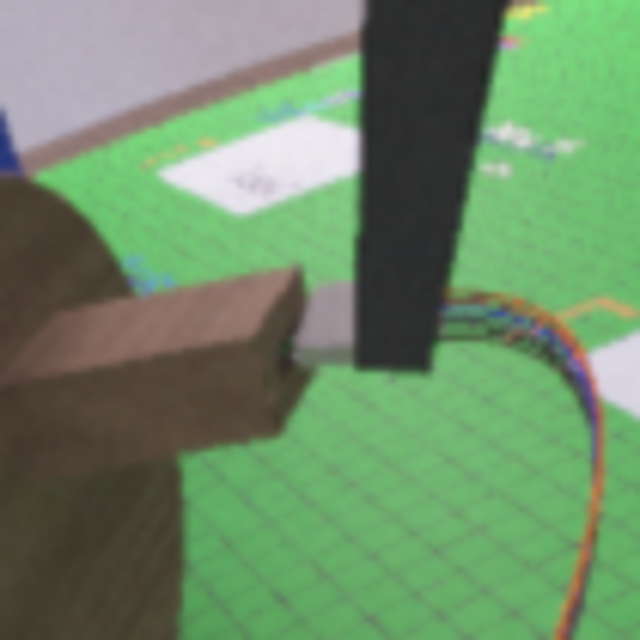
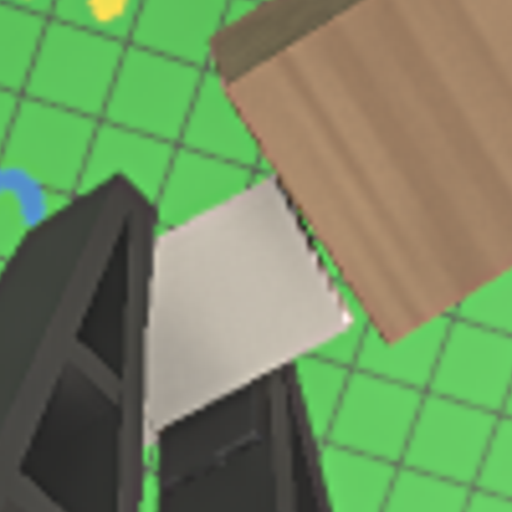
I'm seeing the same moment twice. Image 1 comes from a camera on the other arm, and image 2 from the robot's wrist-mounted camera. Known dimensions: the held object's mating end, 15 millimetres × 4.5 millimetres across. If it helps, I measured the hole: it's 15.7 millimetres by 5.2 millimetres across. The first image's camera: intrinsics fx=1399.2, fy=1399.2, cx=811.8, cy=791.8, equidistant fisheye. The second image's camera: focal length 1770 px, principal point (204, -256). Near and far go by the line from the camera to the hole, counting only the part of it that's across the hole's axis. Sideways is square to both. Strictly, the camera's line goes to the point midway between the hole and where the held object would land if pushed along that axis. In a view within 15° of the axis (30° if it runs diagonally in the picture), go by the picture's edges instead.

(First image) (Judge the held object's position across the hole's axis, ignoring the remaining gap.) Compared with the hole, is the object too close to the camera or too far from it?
Too far
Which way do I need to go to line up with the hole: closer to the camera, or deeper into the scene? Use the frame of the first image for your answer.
Closer to the camera.
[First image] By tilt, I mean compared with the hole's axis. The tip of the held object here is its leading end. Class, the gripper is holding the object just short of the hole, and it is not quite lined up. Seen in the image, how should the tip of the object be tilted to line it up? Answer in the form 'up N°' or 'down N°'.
down 4°
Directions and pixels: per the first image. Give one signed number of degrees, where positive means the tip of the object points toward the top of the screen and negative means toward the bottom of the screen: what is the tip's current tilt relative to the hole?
4
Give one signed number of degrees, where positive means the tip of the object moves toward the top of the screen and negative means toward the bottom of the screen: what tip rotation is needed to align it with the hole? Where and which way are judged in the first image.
-4
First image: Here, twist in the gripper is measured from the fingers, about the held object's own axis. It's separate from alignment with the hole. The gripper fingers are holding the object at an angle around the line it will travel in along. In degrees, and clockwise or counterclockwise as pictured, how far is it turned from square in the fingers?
31 degrees, counterclockwise
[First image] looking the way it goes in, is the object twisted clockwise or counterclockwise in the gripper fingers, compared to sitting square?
counterclockwise
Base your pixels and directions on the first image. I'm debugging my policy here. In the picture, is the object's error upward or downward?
Upward
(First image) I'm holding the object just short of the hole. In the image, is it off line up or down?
up
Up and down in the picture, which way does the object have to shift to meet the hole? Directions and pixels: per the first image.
Down
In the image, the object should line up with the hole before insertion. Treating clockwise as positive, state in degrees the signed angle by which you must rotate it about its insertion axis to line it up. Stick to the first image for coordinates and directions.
+20°
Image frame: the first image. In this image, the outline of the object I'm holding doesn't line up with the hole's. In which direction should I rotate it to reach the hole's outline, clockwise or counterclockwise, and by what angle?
Clockwise, 20°.
